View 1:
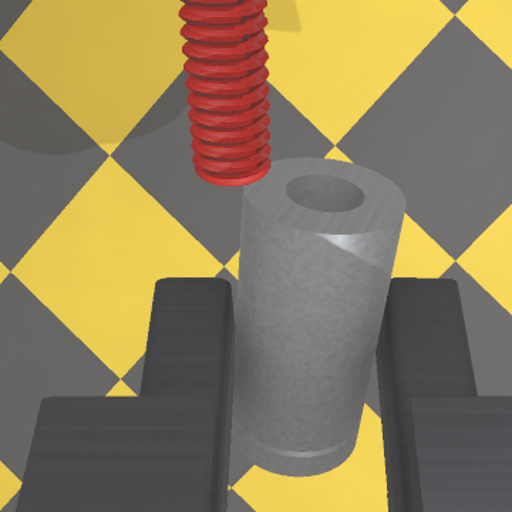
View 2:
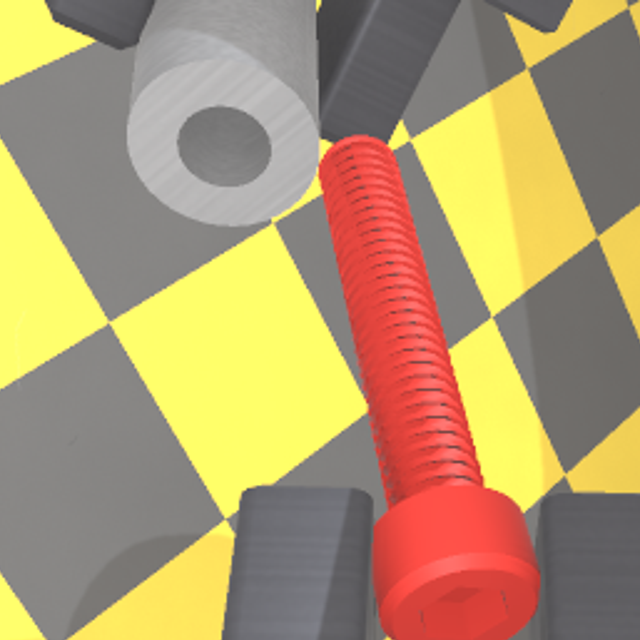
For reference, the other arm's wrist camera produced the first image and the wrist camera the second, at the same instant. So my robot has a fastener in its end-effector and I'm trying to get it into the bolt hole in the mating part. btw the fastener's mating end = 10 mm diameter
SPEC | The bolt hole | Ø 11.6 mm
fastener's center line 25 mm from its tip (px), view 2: (390,305)
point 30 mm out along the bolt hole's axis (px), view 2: (217,309)

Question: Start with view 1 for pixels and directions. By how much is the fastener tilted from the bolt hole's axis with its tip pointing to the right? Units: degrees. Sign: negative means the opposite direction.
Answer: +5

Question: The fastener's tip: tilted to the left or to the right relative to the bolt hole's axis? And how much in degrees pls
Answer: 5 deg right
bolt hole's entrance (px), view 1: (325,192)
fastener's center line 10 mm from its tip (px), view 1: (228,92)
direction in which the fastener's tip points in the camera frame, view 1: [0.00, 0.75, 0.66]

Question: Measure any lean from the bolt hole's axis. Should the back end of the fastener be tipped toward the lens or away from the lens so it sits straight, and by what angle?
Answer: Away from the lens, 3°

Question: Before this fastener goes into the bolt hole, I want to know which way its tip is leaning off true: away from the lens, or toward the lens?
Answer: Away from the lens
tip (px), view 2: (357,168)

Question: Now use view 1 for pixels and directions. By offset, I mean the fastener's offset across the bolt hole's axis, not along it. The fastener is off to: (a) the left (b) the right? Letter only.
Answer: a
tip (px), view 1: (232,168)

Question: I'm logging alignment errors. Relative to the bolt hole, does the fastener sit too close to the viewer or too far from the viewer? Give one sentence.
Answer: It sits too close to the viewer.

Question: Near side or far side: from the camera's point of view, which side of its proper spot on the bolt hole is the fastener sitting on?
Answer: Near side
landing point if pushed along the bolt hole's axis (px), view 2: (355,133)
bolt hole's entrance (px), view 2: (224,147)
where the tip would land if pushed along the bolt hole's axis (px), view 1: (230,218)
